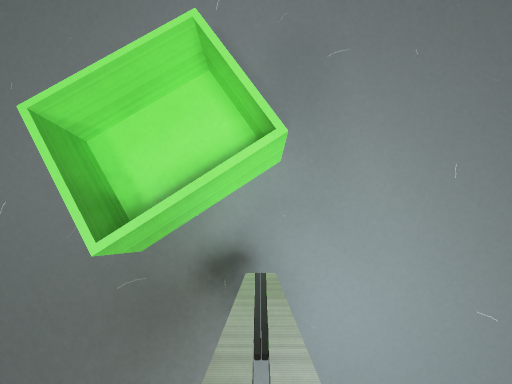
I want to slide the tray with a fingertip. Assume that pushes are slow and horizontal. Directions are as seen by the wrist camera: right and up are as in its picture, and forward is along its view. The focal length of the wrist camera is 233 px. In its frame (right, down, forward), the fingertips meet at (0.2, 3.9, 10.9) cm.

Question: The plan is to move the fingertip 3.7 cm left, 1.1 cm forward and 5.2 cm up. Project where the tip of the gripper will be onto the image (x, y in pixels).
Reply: (187, 168)

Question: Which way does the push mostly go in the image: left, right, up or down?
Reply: up

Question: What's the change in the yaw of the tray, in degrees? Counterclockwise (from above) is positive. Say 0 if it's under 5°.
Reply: 0

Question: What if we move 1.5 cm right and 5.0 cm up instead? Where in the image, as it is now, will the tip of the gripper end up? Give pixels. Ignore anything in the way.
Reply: (291, 168)

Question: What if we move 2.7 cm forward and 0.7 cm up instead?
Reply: (259, 246)
